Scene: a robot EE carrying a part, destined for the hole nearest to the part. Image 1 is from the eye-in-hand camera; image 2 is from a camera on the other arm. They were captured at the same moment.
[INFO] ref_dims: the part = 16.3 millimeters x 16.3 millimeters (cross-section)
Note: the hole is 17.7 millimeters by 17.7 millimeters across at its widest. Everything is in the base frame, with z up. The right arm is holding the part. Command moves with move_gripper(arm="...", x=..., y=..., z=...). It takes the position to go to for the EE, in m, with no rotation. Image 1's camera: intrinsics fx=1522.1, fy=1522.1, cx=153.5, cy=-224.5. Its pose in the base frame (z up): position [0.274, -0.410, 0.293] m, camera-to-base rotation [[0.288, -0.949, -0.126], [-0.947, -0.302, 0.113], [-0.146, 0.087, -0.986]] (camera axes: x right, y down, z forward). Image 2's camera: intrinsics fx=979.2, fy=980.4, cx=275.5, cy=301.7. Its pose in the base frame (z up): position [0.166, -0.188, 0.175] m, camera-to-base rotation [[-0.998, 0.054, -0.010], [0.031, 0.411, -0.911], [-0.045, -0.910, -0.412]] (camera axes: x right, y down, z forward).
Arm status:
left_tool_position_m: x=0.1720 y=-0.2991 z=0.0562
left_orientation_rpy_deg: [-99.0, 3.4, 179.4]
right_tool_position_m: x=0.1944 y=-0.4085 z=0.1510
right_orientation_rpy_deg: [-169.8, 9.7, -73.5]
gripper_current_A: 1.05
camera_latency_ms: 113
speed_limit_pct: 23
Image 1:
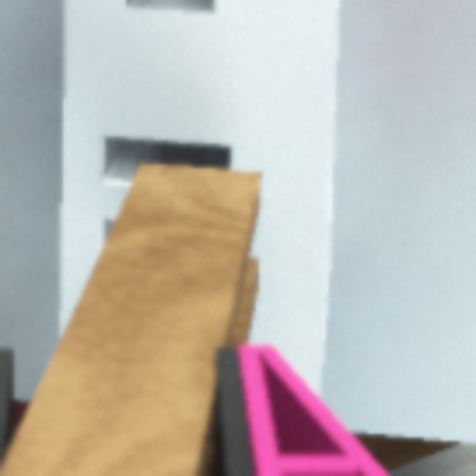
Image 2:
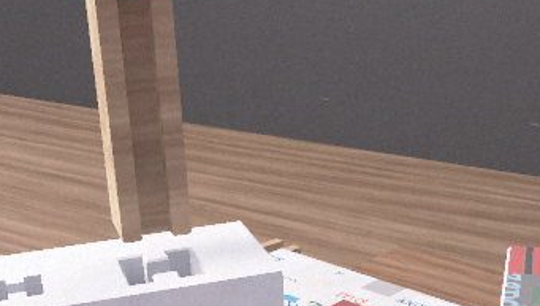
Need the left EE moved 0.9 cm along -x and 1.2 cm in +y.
move_gripper(arm="left", x=0.1630, y=-0.2871, z=0.0562)
